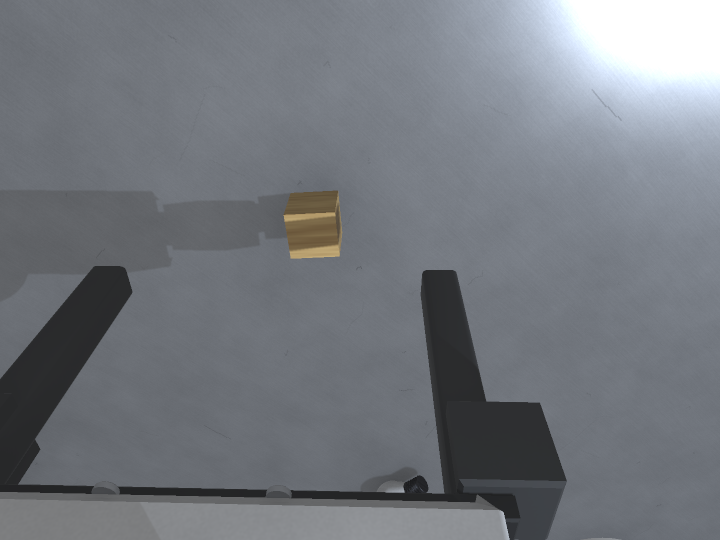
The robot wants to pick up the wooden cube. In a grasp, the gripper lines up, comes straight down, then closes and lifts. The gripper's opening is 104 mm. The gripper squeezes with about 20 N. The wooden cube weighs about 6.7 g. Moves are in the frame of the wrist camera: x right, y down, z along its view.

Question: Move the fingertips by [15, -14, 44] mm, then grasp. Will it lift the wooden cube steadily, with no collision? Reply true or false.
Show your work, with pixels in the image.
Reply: Open fingertips: [206, 245] and [442, 248]
Their height above the table: 26 mm
Way in: clear.
Between the pads: nothing. They close 4 mm short of it.
Answer: false

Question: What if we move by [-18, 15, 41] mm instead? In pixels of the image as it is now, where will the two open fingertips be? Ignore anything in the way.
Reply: [130, 313] and [369, 316]

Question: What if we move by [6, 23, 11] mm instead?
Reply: [157, 340] and [433, 344]

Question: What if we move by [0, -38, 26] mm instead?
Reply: [158, 184] and [413, 186]

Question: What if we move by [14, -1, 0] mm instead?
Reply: [169, 277] and [461, 281]

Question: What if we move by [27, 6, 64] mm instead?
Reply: [244, 290] and [462, 293]

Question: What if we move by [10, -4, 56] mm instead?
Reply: [203, 268] and [428, 271]
